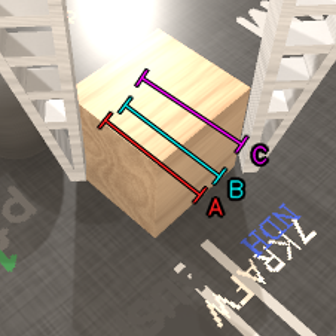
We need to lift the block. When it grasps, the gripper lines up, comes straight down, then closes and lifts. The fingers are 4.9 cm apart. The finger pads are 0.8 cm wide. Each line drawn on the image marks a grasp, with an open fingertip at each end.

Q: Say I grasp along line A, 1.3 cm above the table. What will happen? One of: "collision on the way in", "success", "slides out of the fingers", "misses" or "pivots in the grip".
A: success
